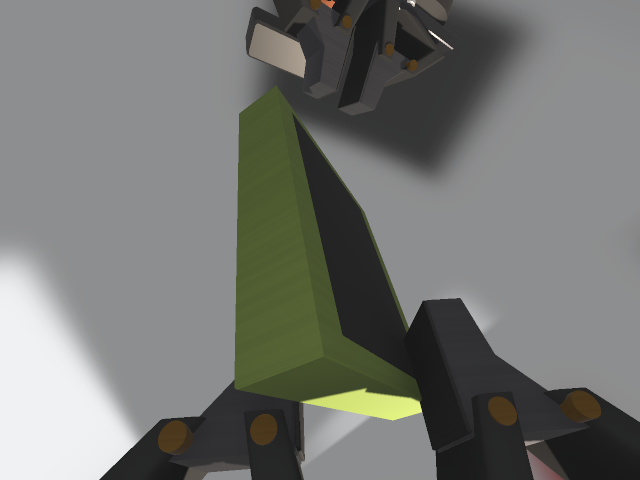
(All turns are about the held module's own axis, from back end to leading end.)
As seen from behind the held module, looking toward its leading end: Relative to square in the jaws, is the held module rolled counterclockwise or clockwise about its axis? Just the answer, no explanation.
Counterclockwise
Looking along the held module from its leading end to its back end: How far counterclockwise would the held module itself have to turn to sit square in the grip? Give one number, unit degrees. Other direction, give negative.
31
